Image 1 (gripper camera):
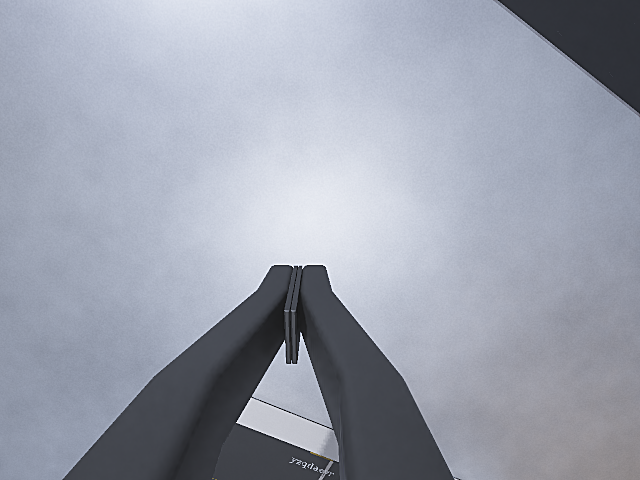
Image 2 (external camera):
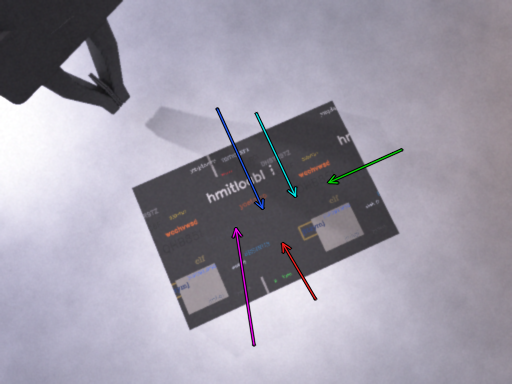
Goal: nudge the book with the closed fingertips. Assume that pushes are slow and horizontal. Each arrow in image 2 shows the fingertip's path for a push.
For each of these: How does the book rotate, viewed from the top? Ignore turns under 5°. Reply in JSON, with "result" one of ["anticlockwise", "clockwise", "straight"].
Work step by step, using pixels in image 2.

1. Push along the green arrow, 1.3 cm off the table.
Center of mass: (263, 211)
Path: (401, 149) to (328, 182)
The line of the push goes through the center of mass.
That leaves almost no lever to turn it.
Answer: {"result": "straight"}
